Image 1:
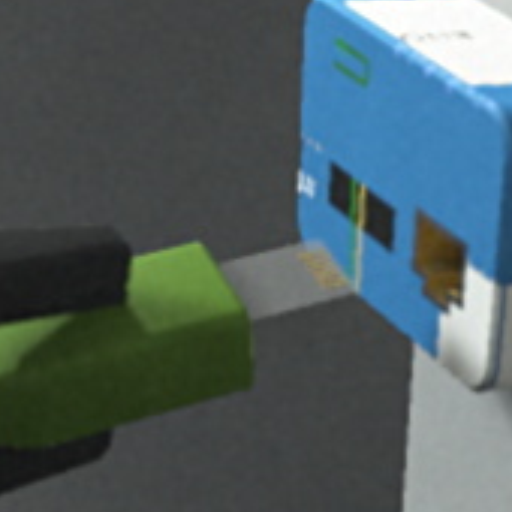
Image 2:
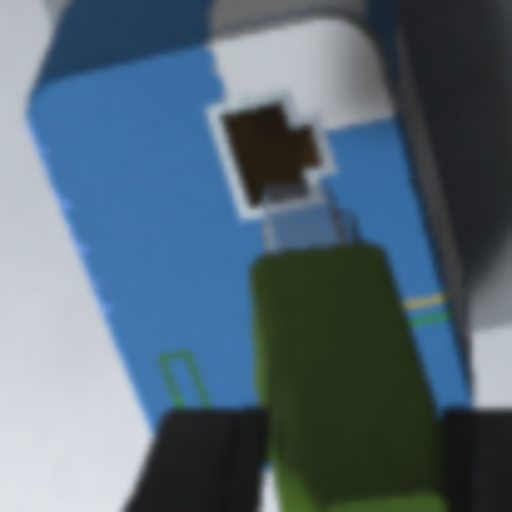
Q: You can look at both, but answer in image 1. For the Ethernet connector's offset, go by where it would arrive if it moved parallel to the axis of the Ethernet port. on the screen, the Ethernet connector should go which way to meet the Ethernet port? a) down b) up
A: b

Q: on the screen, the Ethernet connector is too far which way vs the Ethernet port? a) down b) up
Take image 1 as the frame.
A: a

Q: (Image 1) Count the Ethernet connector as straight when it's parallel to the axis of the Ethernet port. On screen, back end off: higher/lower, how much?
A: Lower, 7.8°

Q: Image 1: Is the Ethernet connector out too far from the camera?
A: Yes

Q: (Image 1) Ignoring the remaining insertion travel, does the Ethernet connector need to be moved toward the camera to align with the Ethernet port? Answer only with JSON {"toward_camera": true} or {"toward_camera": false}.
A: {"toward_camera": true}

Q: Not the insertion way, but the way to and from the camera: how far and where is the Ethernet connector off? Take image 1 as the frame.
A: 3.7 mm too far from the camera

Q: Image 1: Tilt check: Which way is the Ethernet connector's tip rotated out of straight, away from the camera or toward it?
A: The tip is rotated 6.6° toward the camera.

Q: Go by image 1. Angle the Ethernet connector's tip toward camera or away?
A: away
